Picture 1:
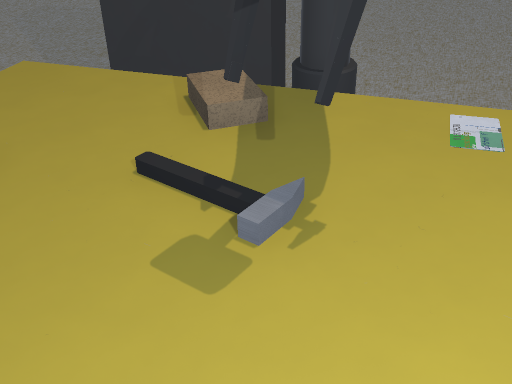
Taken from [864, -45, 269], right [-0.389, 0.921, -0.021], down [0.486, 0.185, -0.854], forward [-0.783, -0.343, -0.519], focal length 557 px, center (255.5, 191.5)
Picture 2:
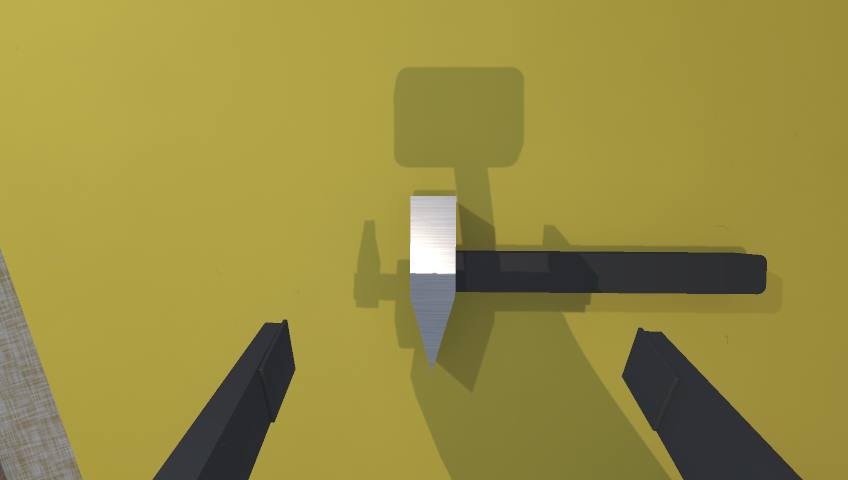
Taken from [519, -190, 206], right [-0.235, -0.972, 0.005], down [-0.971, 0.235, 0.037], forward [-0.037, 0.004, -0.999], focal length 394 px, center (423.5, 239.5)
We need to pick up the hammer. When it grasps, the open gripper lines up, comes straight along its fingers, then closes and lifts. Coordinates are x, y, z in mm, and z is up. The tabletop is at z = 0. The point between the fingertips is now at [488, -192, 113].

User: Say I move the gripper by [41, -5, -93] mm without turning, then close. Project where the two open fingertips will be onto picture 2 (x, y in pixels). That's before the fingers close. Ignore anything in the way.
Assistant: [345, 200] and [517, 204]

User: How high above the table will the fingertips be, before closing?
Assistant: 19 mm

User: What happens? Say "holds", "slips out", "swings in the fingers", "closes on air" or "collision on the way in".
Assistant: holds
